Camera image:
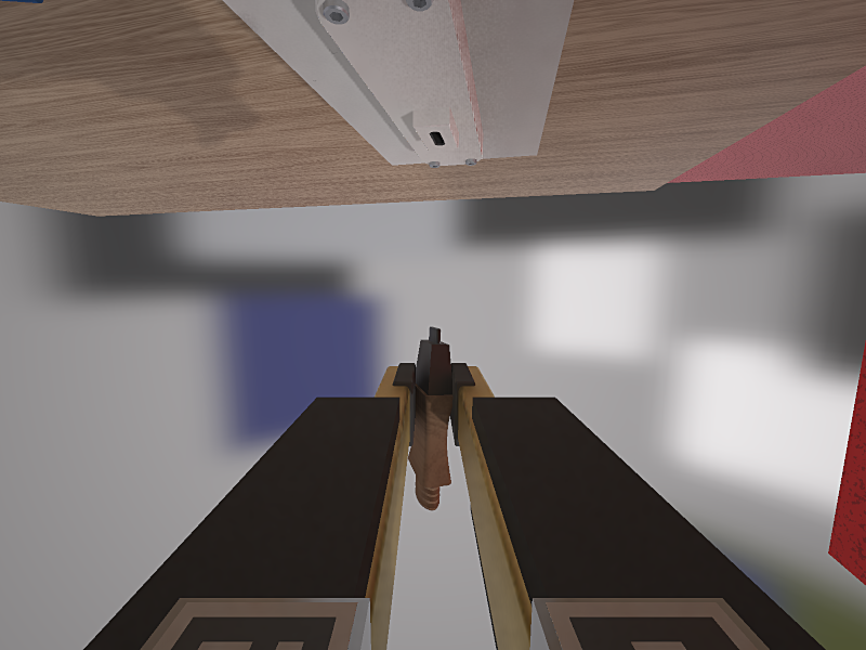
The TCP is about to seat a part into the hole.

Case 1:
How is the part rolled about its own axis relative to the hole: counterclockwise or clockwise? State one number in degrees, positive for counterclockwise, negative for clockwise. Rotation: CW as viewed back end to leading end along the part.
-28
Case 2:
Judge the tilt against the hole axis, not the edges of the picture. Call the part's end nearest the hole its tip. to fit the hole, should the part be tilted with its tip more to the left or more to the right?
left
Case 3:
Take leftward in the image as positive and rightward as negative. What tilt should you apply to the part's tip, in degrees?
3°
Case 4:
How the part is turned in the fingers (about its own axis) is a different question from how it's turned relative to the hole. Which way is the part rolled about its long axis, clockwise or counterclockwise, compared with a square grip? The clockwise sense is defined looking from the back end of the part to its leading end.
clockwise
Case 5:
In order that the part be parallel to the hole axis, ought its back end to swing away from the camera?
yes
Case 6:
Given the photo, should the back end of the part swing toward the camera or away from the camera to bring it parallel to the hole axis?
away
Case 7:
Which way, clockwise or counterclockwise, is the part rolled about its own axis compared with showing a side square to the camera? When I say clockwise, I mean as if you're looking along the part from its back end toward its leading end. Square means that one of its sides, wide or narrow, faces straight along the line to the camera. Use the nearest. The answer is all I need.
clockwise
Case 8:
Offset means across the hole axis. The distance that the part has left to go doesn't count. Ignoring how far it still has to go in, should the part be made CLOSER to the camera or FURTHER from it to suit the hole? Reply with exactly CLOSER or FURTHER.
FURTHER
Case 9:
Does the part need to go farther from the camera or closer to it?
Farther from the camera, by 1.5 mm.
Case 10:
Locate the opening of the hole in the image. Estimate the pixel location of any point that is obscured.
(437, 139)
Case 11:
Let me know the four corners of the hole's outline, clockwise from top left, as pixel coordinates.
(430, 132), (438, 132), (444, 144), (436, 145)
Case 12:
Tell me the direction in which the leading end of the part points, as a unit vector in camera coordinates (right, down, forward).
[0.05, -1.00, -0.08]
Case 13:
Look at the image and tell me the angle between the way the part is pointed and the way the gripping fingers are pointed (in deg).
86
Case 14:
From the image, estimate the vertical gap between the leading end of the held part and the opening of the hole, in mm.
67.2
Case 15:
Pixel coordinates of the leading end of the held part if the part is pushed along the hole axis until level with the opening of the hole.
(435, 137)
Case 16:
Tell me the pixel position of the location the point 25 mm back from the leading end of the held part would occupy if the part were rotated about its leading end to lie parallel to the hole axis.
(434, 391)
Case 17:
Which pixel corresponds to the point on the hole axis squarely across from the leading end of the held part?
(436, 327)
